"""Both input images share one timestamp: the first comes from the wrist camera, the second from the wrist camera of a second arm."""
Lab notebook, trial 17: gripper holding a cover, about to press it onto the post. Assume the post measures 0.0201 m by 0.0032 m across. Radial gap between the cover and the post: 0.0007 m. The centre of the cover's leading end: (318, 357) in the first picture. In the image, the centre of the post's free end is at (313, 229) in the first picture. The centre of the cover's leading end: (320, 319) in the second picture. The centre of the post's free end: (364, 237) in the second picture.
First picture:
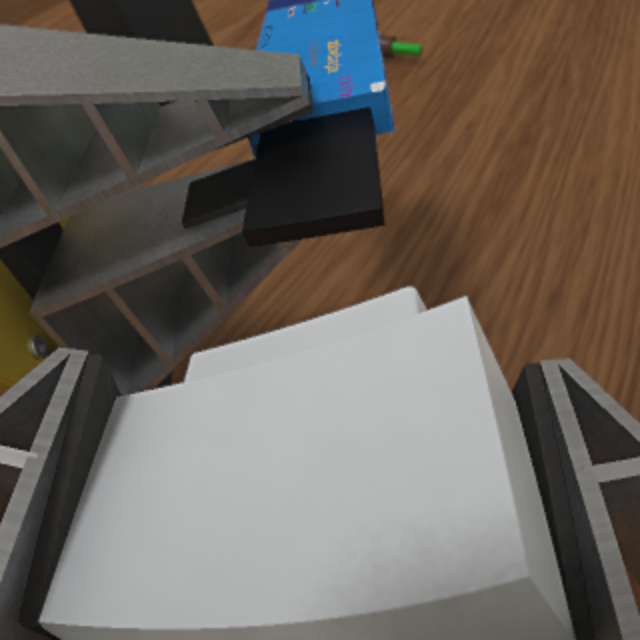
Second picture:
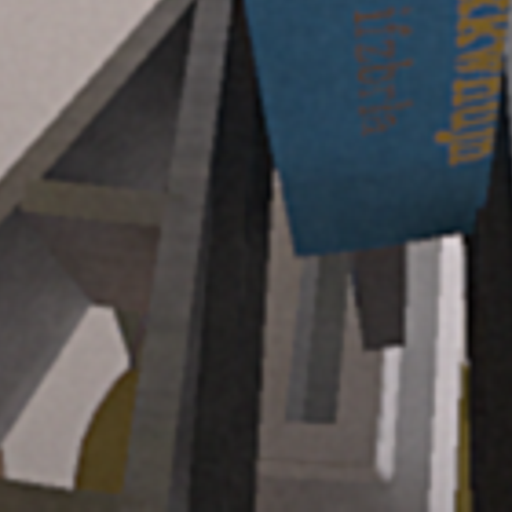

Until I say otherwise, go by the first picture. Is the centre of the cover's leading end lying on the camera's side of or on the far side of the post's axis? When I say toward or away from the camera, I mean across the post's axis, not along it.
Far side
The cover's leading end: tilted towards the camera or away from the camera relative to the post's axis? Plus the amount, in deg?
Away, 6°
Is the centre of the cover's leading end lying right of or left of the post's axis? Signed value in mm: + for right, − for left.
1.2
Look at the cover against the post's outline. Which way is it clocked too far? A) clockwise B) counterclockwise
B
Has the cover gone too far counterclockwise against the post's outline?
Yes
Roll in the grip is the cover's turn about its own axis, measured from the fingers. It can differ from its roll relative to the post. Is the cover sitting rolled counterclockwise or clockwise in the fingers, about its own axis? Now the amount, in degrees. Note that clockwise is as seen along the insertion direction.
Counterclockwise, 26°
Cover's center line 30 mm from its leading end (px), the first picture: (305, 576)
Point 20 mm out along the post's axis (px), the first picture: (308, 335)
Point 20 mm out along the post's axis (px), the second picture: (370, 314)
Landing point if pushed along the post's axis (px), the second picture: (307, 243)
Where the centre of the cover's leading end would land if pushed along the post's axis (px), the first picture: (320, 252)
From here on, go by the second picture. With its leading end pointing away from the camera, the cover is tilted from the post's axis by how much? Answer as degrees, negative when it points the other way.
-1
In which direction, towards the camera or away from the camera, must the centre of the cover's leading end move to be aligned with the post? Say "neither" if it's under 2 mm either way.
neither
